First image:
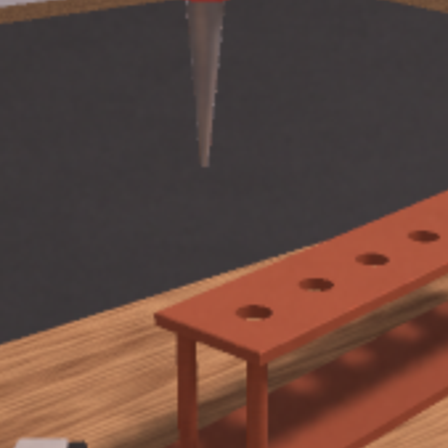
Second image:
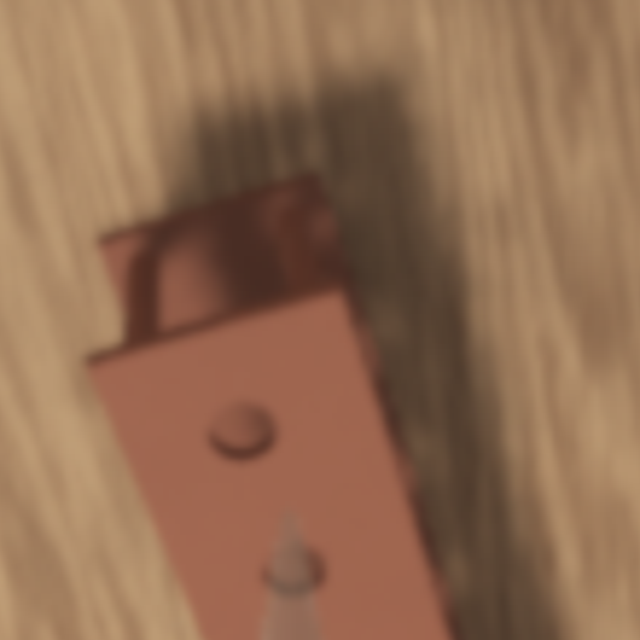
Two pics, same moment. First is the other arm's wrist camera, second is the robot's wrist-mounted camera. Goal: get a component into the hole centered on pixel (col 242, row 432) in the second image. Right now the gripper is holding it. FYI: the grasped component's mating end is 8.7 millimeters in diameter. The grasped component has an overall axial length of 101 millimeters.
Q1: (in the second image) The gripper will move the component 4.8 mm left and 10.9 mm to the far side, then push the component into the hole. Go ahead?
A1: No. Swing the component's rear end 2 degrees right, pivoting on its tip. Then make that move, and slide it straight in.
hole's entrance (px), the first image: (253, 312)
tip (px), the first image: (204, 165)
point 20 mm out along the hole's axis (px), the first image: (254, 235)
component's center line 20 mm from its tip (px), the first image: (204, 80)
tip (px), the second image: (289, 515)
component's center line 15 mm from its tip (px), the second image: (290, 593)
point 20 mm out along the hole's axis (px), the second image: (247, 512)
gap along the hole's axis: 38.2 mm
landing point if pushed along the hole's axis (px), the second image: (273, 357)
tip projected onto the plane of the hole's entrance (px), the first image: (205, 316)
